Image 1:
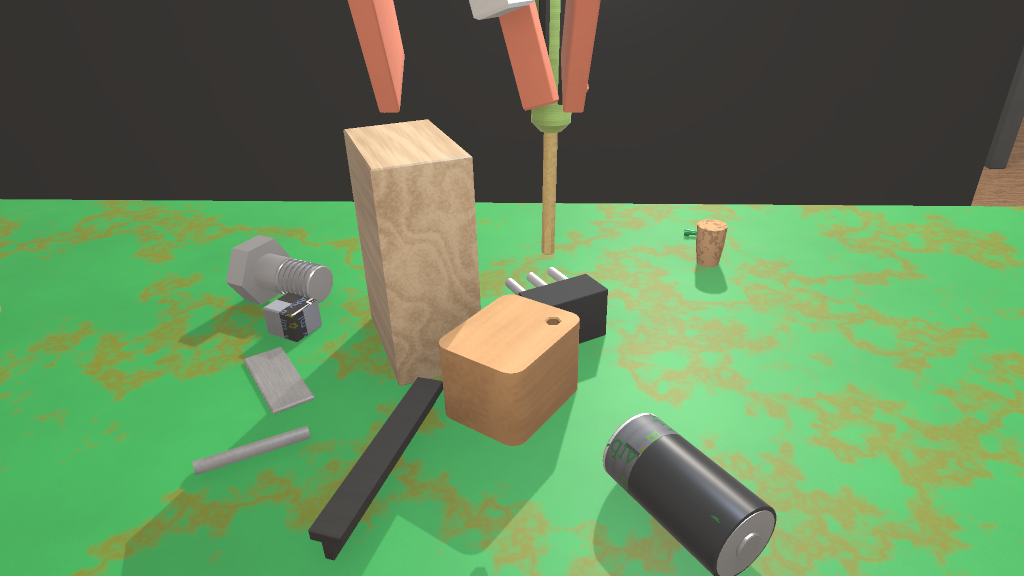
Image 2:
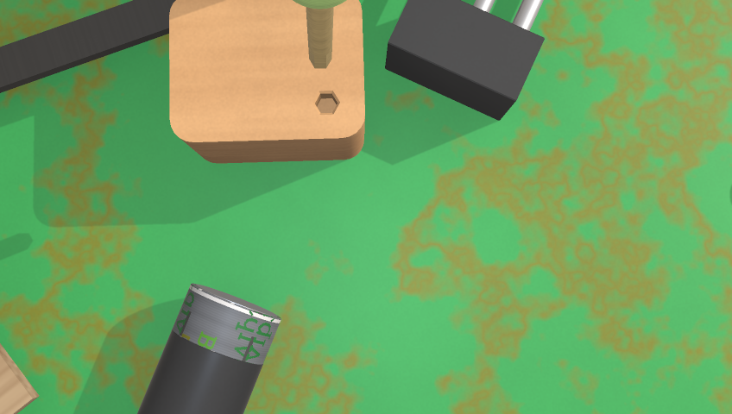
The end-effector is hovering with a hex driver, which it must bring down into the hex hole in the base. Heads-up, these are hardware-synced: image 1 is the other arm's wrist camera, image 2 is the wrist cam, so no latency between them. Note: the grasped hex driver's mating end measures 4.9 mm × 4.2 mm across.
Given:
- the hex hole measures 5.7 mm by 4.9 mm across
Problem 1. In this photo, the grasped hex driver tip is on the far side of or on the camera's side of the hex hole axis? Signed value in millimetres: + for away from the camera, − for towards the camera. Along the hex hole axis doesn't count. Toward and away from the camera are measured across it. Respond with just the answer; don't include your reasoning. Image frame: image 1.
1.4

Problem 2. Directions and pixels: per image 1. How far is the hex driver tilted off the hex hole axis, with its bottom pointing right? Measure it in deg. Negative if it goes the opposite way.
-1

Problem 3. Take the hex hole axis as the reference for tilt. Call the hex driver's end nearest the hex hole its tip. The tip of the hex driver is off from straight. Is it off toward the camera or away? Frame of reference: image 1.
toward

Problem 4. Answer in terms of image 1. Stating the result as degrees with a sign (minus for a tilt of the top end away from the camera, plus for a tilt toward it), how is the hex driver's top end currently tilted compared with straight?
-2°

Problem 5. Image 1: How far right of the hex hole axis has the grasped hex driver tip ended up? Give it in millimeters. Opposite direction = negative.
-2.1

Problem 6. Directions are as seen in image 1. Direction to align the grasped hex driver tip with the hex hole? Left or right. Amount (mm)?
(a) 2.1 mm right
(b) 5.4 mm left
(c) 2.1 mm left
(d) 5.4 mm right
a
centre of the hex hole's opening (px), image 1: (553, 320)
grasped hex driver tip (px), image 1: (547, 253)
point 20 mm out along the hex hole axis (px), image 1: (553, 276)
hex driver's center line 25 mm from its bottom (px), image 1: (549, 189)
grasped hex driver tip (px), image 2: (320, 59)
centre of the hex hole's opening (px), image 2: (326, 102)
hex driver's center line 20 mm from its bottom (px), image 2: (320, 28)
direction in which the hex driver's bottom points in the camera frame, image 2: [-0.04, 0.11, 0.99]
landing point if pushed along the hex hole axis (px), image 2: (326, 92)
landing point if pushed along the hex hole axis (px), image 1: (547, 319)
